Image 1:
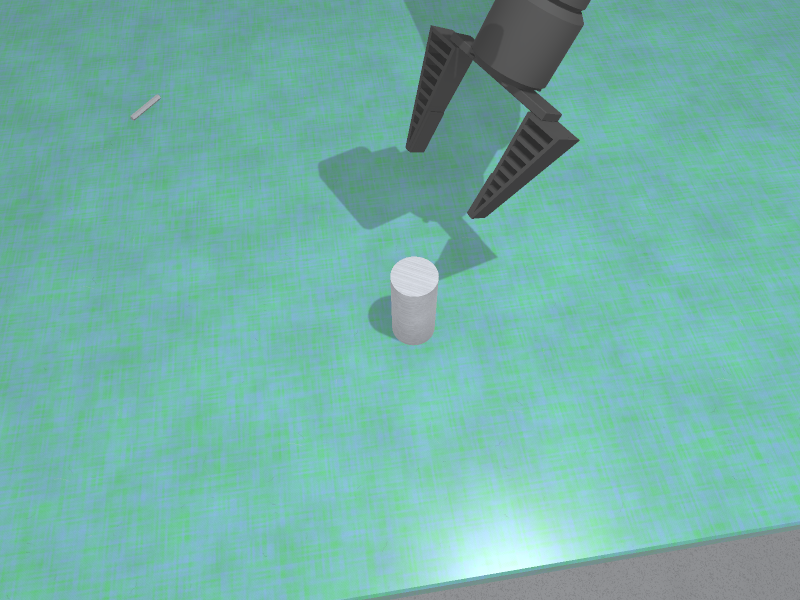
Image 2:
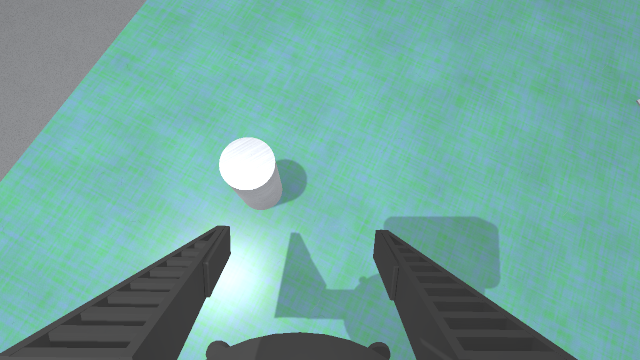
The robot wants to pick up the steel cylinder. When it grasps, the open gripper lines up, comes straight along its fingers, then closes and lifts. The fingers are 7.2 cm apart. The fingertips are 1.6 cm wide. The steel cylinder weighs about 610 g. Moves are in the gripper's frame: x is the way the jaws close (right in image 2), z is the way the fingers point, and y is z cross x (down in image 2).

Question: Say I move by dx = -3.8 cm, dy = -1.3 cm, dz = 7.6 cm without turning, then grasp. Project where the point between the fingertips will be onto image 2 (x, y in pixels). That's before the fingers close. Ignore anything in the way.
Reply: (252, 176)

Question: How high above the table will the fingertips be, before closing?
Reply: 5.4 cm

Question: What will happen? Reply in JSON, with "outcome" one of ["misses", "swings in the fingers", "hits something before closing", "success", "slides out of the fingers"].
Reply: {"outcome": "success"}
